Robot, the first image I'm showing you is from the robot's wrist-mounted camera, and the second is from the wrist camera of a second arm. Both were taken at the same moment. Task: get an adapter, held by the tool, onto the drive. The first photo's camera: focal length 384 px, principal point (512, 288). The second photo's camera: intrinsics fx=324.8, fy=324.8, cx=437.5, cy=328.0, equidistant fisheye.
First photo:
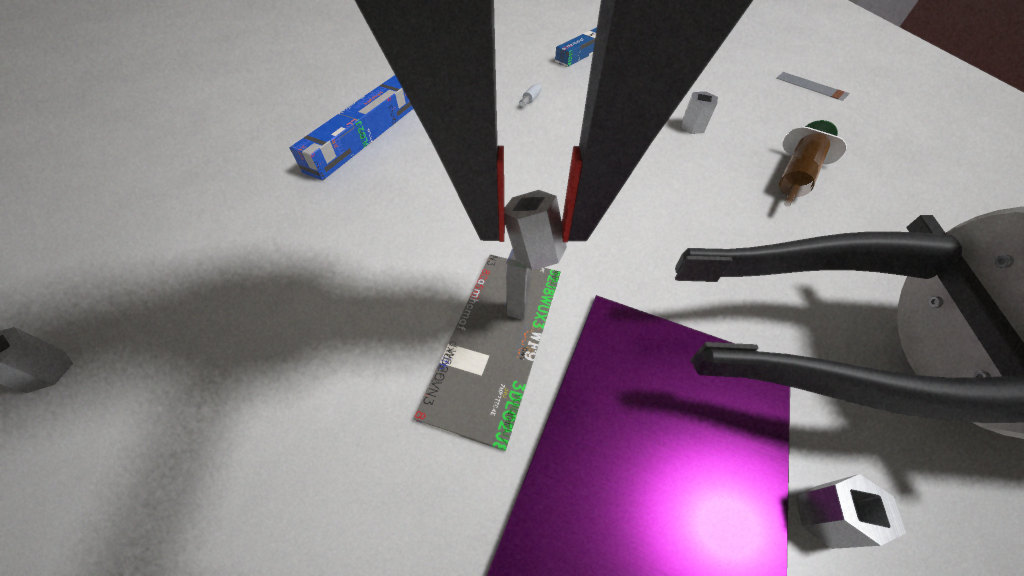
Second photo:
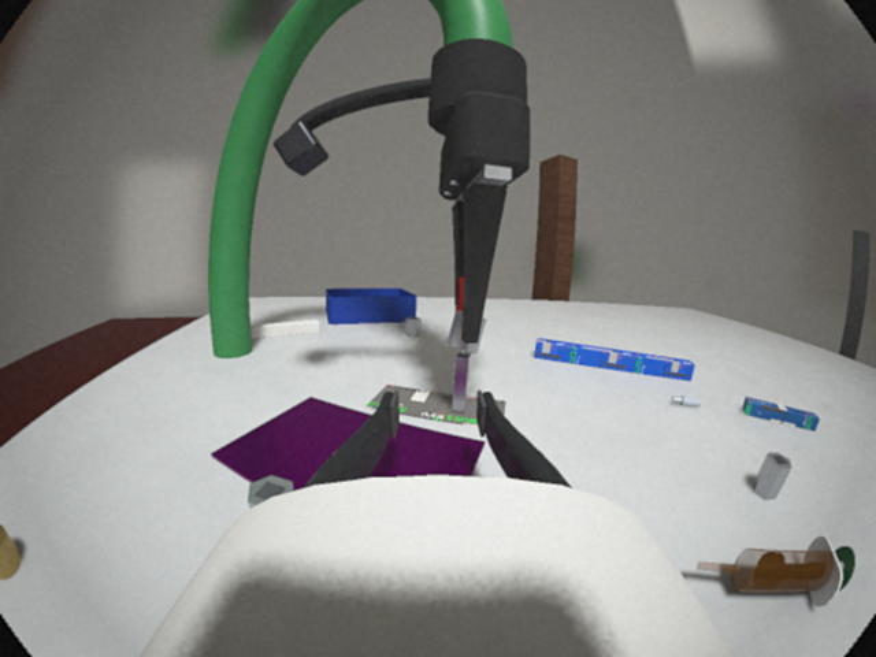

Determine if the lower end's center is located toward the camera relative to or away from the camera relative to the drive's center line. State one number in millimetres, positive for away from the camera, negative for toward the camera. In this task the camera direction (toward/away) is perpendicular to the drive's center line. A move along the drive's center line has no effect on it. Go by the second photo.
-9.4
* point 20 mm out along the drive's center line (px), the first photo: (520, 221)
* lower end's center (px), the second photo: (461, 350)
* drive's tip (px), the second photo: (463, 353)

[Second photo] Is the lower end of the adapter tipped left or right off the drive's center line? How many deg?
11° left
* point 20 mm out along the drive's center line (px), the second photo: (466, 324)
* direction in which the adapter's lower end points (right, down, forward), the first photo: [0.25, 0.75, 0.61]
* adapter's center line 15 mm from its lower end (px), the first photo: (533, 223)
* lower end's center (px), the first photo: (541, 254)
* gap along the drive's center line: 4.7 mm
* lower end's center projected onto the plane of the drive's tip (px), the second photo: (460, 357)
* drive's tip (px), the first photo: (519, 255)
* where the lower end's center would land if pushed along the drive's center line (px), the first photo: (540, 262)

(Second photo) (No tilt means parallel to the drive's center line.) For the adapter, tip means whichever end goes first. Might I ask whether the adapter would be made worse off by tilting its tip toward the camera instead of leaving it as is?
Yes

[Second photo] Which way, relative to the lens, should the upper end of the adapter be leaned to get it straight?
Toward the lens

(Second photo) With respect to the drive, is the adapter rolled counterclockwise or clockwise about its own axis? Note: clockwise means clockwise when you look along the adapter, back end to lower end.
clockwise

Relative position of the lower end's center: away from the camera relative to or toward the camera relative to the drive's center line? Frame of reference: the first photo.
toward

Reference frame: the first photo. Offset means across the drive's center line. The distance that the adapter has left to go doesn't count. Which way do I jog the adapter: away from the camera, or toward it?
away

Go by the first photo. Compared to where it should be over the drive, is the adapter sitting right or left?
right

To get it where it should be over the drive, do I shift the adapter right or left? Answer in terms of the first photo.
left
